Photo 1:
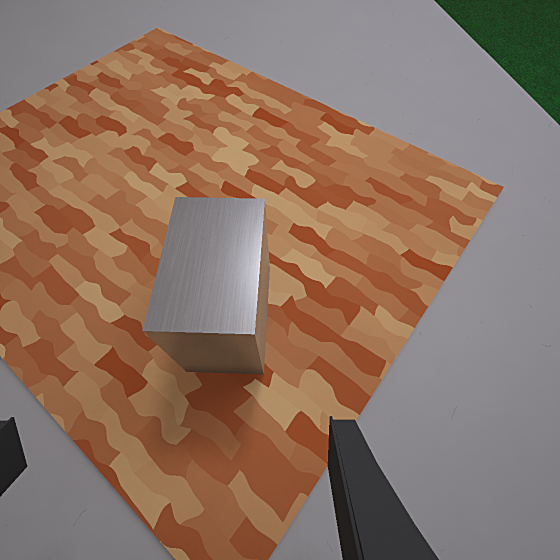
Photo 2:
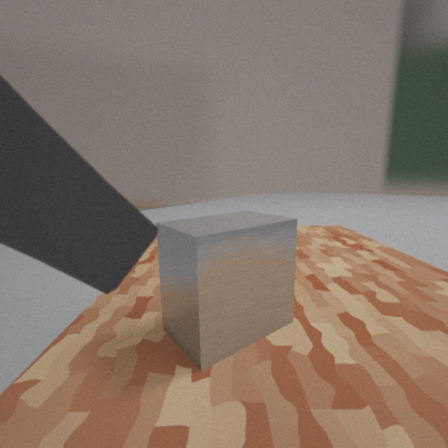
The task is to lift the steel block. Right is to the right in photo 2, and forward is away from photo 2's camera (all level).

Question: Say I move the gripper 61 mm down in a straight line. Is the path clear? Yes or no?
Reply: No
